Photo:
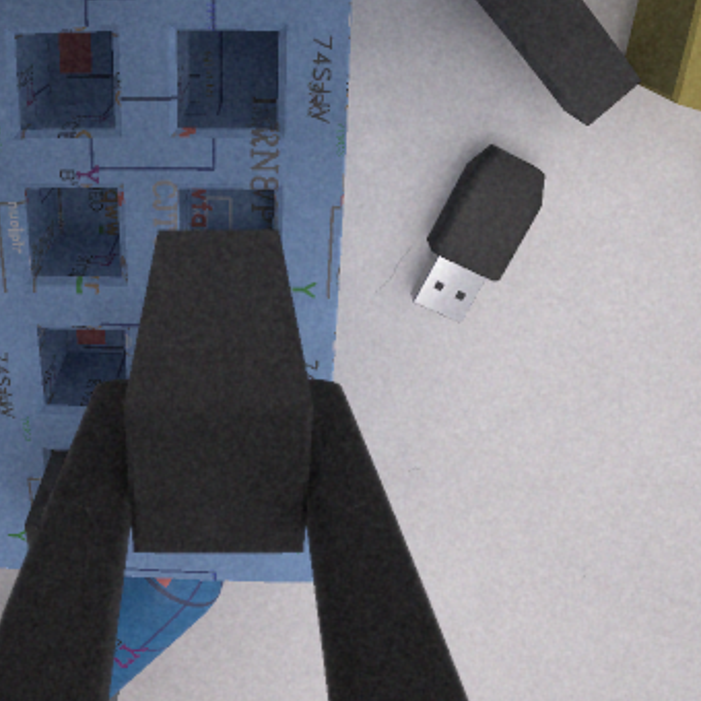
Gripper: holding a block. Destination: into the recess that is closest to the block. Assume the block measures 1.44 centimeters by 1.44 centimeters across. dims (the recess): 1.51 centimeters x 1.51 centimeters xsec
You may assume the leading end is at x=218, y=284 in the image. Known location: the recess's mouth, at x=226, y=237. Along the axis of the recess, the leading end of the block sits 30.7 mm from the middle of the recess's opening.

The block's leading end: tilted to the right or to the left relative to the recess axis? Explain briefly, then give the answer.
Leading end at x=218, y=284
30 mm back along its center line: x=218, y=406
If it were straight, that would be at x=201, y=410
The difference has a component of 16.6 px to the right
At about 10.86 px/mm, that's 16.6 / 10.86 = 1.5 mm
Its back end leans asin(1.5 / 30) = 3° that way, so its leading end points to the left
Final answer: left
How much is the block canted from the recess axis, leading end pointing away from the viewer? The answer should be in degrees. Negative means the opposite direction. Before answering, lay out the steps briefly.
If it were straight, the block would be seen about 23° from end-on
It's seen about 22° from end-on
Its back end leans 23 - 22 = 1° toward the viewer, so its leading end points away from the viewer
Final answer: 1
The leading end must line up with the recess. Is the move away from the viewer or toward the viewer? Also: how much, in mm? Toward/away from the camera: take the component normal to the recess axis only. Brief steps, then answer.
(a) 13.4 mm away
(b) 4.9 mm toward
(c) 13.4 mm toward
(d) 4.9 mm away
Leading end at x=218, y=284, recess at x=226, y=237
Gap along the axis ≈ 30.7 mm
Pushed straight in, it lands at x=229, y=207
Its miss has a component of 29.6 px toward the viewer
Scale that way ≈ 6.06 px/mm
Offset = 29.6 / 6.06 = 4.9 mm
Final answer: d
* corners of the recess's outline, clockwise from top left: x=177, y=190, x=276, y=191, x=273, y=282, x=179, y=280
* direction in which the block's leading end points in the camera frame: [0.00, -0.43, 0.90]
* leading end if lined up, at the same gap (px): x=215, y=320
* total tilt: 3°
